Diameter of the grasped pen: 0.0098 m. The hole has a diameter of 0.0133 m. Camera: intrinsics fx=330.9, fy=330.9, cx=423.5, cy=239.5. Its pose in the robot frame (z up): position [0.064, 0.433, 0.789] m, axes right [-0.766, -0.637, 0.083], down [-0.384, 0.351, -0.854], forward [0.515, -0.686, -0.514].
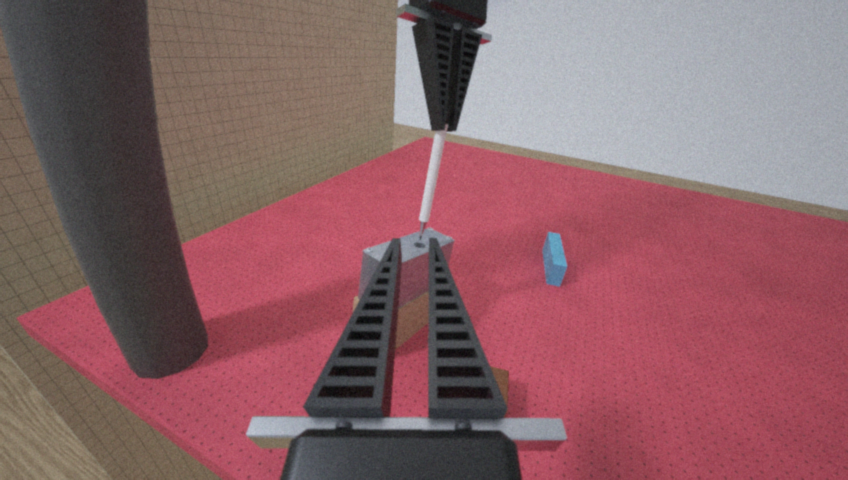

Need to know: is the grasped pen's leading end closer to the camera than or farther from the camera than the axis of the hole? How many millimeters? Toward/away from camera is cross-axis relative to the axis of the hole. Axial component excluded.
Unclear from this view: somewhere between 5.0 mm closer and 6.0 mm farther. A closer look or another angle would help.
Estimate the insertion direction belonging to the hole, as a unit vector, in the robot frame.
[0.00, 0.14, -0.99]
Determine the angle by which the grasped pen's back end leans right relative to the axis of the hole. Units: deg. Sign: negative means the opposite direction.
0
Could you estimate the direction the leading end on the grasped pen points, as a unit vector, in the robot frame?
[0.01, 0.14, -0.99]
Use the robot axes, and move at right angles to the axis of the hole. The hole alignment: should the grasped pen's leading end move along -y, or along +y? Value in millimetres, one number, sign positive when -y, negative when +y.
-0.2
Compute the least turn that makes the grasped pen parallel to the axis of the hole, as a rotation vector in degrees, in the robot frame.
[0, 0, 0]
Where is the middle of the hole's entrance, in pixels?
[419, 245]
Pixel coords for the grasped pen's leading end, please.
[420, 240]
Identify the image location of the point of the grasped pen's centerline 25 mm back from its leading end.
[424, 218]
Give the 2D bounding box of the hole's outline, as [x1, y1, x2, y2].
[413, 242, 426, 248]
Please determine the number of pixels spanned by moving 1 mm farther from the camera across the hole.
0.4
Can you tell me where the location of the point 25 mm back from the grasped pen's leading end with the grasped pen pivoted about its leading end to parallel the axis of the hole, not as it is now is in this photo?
[424, 218]
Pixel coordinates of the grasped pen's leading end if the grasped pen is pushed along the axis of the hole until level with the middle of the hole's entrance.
[419, 244]
